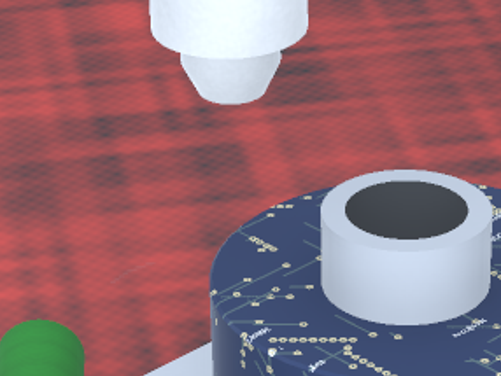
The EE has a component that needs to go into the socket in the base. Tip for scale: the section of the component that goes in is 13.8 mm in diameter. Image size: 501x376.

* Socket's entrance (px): (406, 209)
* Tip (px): (232, 89)
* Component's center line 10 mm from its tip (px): (229, 23)
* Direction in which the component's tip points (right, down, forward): [0.00, 0.83, 0.55]
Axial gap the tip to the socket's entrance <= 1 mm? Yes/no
Yes
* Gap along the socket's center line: 0.2 mm
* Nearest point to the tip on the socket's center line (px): (406, 208)
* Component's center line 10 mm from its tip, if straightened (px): (229, 23)
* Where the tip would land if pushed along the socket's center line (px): (232, 90)
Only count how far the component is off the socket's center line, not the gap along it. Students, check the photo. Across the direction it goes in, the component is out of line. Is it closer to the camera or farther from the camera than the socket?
Farther
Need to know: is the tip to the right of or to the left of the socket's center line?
Left
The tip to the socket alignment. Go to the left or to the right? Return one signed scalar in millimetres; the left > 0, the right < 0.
-23.0
